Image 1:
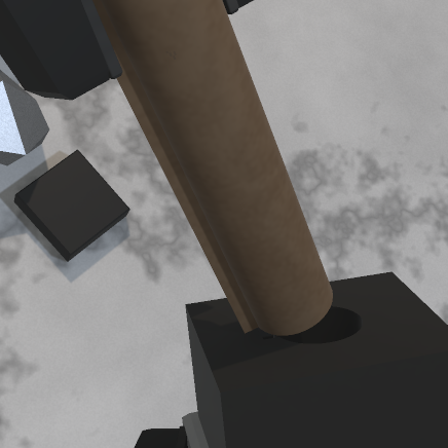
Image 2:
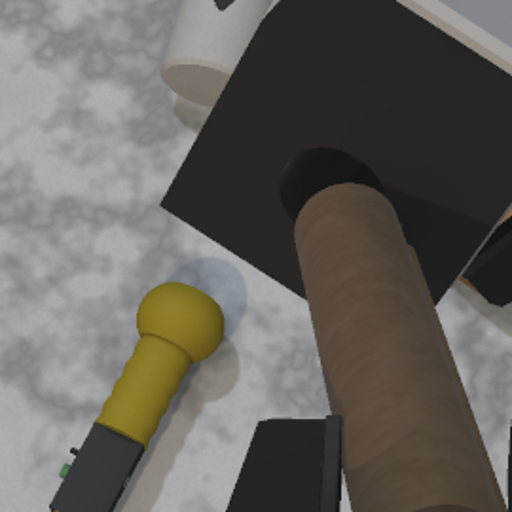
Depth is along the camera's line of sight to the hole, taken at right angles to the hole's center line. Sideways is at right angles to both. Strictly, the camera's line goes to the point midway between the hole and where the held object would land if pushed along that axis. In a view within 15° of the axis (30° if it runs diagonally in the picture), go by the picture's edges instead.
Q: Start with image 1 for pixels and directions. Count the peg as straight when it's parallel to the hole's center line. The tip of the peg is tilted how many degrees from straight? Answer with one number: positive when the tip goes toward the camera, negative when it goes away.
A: -23°
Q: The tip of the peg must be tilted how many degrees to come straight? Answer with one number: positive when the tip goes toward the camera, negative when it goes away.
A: +23°
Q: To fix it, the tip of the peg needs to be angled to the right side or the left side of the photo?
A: It needs to be angled to the left side.
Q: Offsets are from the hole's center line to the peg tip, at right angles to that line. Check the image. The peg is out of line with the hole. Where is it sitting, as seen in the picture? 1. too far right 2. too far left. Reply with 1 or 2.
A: 2
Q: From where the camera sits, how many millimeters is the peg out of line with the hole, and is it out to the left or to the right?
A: 2.0 mm, to the left
